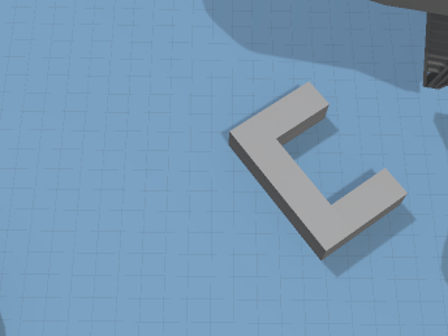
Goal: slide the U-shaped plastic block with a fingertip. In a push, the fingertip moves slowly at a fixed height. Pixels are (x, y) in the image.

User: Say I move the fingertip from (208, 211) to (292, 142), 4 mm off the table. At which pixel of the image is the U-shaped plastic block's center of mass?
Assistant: (306, 173)

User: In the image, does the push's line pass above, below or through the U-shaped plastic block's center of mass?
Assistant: Above it

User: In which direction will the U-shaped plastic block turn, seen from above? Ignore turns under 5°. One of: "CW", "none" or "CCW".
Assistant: CW
